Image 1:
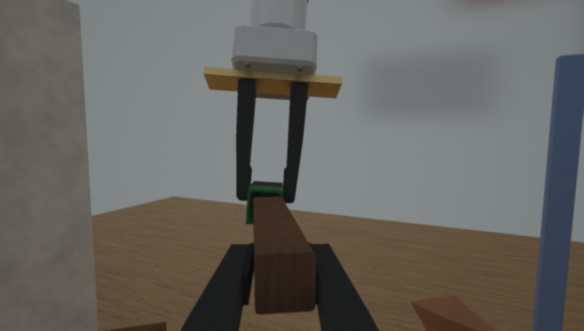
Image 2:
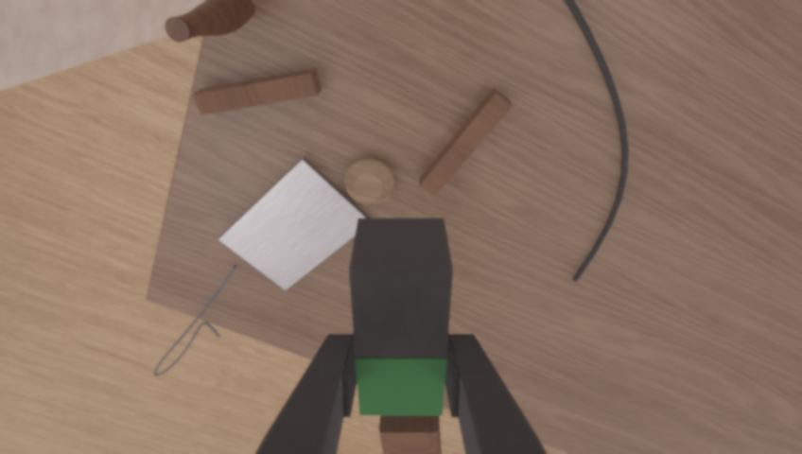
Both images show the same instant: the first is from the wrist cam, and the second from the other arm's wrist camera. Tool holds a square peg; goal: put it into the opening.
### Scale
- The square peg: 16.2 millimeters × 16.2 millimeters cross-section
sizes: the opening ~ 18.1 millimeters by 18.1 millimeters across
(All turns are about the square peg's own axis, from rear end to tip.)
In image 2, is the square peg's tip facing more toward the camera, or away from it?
toward
